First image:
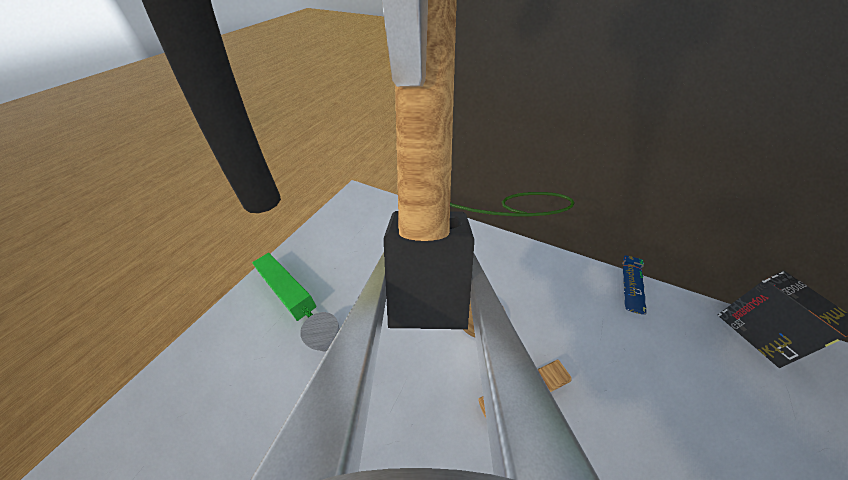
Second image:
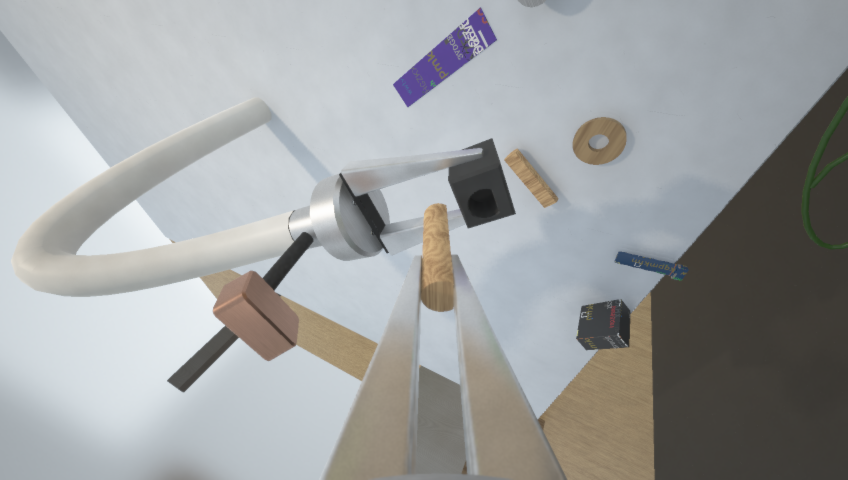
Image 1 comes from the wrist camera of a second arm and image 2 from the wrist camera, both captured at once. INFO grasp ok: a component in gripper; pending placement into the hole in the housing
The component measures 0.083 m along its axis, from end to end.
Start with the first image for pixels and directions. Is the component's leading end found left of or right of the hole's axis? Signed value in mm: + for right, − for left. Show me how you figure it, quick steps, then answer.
Leading end at (424, 232), hole at (437, 221)
Gap along the axis ≈ 7.1 mm
Pushed straight in, it lands at (423, 247)
Its miss has a component of 13.2 px left
Scale that way ≈ 2.11 px/mm
Offset = 13.2 / 2.11 = 6.3 mm
Final answer: -6.3

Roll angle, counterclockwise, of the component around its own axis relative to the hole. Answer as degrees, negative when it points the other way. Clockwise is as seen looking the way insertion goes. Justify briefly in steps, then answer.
Across its leading end, its midline runs from (401, 229) to (447, 235)
Matched to the hole, that would run from (399, 232) to (449, 232)
So it's rolled about 21° clockwise
Final answer: -21

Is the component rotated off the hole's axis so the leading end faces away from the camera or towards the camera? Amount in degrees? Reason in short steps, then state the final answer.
If it were straight, the component would be seen about 68° from end-on
It's seen about 72° from end-on
Its back end leans 72 - 68 = 4° away from the camera, so its leading end points towards the camera
Final answer: 4° towards

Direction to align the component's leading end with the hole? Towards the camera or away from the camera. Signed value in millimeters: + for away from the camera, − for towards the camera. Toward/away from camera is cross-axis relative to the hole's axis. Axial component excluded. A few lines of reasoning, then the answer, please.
The first image: leading end at (424, 232), hole at (437, 221)
The second image: leading end at (438, 216), hole at (485, 204)
Let g be the gap along the axis, d the offset away from the first image's camera, and s the offset to the right in the first image
s ≈ -6.3 mm
In the first image it looks -4.8 mm out along the axis: 0.94 g + 0.34 d + 0.01 s = -4.8
In the second image it looks -34.1 mm across the axis (right is positive): 0.99 d + 0.14 s = -34.1
Solving: g = 7.1 mm, d = -33.6 mm
Final answer: 33.6
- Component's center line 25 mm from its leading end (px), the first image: (424, 171)
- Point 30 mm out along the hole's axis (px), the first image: (439, 162)
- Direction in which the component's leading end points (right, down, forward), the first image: [0.00, 0.94, 0.33]
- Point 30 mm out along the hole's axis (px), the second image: (488, 226)
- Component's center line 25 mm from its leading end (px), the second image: (439, 234)
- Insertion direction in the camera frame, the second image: [0.08, -0.57, 0.82]
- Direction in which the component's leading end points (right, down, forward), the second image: [0.02, -0.55, 0.83]
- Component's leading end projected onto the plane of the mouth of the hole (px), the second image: (438, 211)

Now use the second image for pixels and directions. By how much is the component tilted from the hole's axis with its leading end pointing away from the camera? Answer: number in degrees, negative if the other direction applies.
1
